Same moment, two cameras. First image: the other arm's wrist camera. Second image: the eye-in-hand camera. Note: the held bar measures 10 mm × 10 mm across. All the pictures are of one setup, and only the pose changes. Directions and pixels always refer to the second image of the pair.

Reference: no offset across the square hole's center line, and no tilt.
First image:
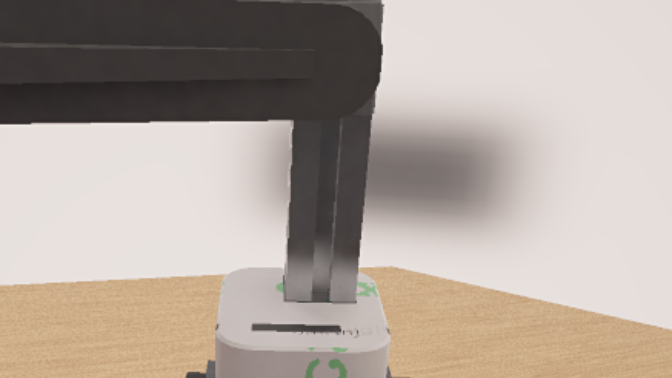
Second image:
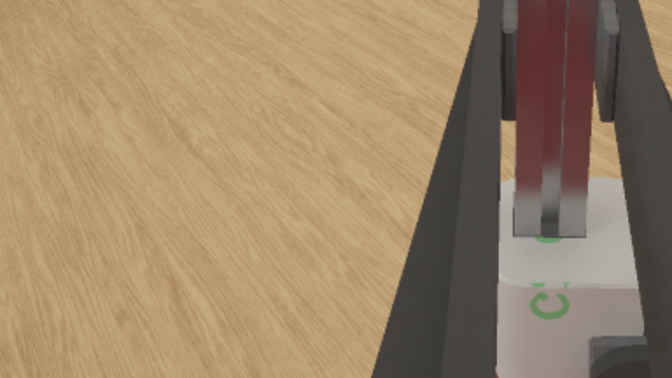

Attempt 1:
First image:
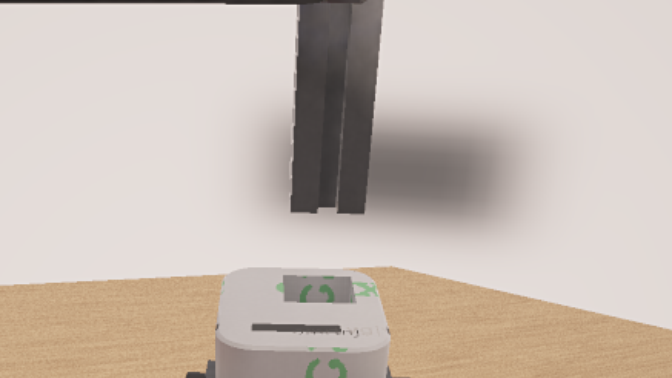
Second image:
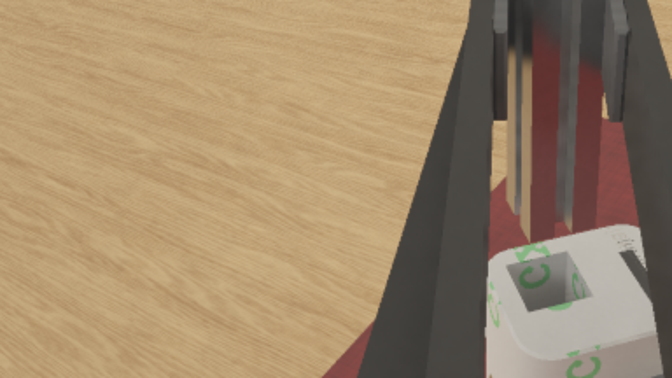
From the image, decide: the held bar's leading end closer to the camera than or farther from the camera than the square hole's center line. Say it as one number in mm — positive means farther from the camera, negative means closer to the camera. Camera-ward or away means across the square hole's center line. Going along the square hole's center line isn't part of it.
0.2
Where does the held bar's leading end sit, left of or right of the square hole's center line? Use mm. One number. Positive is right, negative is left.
-0.1
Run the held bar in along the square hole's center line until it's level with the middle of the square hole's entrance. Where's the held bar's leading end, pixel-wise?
[548, 279]
